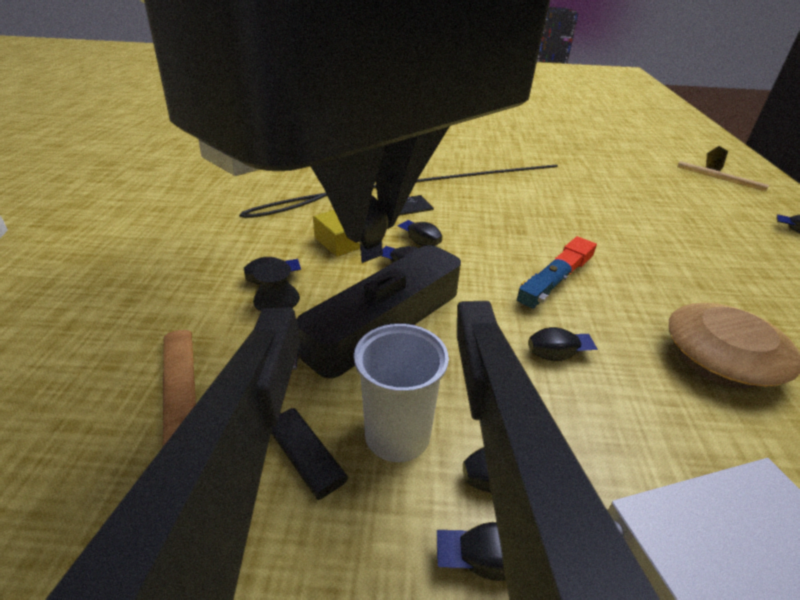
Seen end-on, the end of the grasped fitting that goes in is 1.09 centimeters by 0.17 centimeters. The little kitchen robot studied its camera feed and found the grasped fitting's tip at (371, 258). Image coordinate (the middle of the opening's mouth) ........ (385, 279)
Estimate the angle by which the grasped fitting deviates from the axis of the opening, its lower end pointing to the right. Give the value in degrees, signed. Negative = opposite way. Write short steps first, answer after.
Lower end at (371, 258)
20 mm back along its center line: (368, 218)
If it were straight, that would be at (371, 217)
The difference has a component of 2.8 px to the left
At about 2.46 px/mm, that's 2.8 / 2.46 = 1.1 mm
Its back end leans asin(1.1 / 20) = 3° that way, so its lower end points to the right
Answer: 3

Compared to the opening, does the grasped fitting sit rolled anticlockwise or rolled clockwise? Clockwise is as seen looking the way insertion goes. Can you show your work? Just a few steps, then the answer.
Across its lower end, its midline runs from (361, 262) to (380, 254)
Matched to the opening, that would run from (363, 263) to (379, 253)
So it's rolled about 13° clockwise
Answer: Clockwise
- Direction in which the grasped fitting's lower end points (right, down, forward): [0.02, 0.77, 0.64]
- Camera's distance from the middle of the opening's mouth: 21.6 cm
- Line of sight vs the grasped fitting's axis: 56 deg
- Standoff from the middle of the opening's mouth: 10.4 mm
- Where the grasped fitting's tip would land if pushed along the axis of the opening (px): (371, 278)
